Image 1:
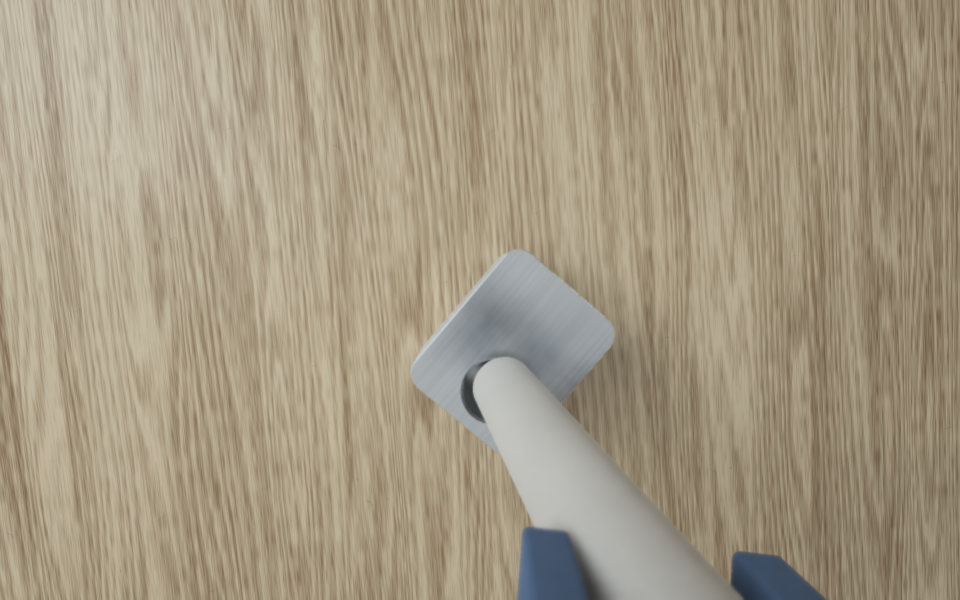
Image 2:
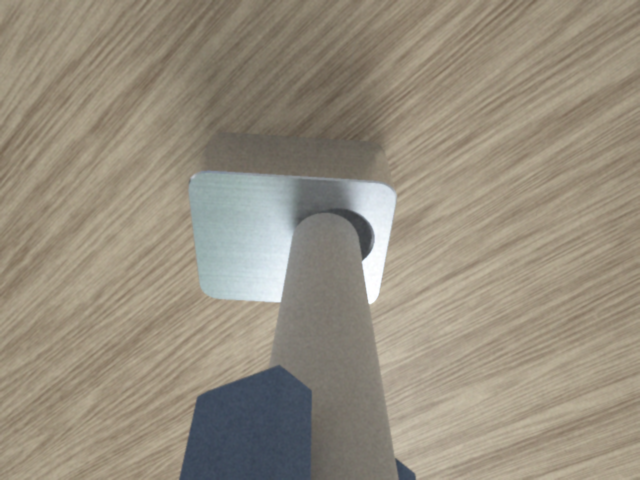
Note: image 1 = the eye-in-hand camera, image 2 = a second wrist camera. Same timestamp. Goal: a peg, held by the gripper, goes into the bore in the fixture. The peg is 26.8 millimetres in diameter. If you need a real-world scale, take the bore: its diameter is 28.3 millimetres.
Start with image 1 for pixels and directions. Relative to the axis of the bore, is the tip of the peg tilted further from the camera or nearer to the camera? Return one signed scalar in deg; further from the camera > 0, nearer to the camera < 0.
-10
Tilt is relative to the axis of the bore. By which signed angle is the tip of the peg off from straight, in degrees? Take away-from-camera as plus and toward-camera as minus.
-10°
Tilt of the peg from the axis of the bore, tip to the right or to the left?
left
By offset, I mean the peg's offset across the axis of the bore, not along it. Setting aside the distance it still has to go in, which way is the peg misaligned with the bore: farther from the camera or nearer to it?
Nearer
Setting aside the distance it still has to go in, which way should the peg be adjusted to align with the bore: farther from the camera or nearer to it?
Farther
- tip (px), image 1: (502, 386)
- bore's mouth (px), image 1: (494, 391)
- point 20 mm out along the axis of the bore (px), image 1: (498, 406)
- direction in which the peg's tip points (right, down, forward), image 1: [-0.20, -0.17, 0.96]
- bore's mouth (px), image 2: (336, 240)
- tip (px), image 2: (325, 244)
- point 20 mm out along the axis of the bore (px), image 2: (338, 272)
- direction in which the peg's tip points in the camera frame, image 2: [0.01, -0.40, 0.92]
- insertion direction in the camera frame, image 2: [0.00, -0.58, 0.81]
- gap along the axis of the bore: 4 mm
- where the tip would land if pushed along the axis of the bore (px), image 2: (325, 239)
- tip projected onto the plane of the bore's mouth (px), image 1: (502, 383)
